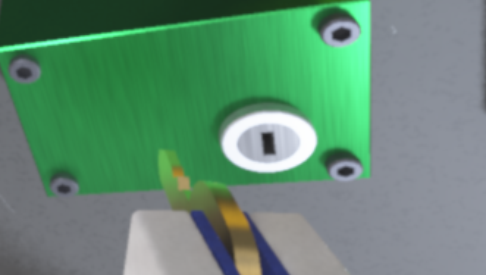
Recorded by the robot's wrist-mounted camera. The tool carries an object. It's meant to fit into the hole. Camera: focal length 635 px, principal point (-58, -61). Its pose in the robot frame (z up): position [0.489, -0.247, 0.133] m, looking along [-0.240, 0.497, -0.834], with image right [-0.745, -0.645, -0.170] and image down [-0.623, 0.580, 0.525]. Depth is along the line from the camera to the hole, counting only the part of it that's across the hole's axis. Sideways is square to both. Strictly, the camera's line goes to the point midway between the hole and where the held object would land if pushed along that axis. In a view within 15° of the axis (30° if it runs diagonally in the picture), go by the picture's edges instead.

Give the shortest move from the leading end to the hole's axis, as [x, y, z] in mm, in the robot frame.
[-26.3, -8.2, 0.0]

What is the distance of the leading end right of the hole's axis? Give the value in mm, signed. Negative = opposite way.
-19.5

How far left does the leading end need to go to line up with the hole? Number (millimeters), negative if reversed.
-19.5

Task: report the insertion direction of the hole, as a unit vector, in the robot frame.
[0.00, 0.00, -1.00]

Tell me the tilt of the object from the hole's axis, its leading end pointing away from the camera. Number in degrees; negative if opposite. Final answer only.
19

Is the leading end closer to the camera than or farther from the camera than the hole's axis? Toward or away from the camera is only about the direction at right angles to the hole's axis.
closer

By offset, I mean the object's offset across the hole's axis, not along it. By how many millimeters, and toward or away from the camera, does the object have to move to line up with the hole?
19.4 mm away from the camera.

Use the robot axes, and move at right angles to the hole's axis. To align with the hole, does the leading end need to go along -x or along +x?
-x

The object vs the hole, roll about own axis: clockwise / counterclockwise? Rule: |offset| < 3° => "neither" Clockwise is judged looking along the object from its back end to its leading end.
clockwise

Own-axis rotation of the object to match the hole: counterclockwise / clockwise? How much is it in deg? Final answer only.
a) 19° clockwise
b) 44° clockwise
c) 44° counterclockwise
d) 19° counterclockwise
d

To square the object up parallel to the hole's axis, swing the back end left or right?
left
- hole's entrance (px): (268, 143)
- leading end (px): (163, 154)
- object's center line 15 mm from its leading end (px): (184, 202)
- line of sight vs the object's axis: 31°
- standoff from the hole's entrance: 16.5 mm
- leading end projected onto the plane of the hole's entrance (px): (154, 90)
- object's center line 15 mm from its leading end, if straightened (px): (174, 227)
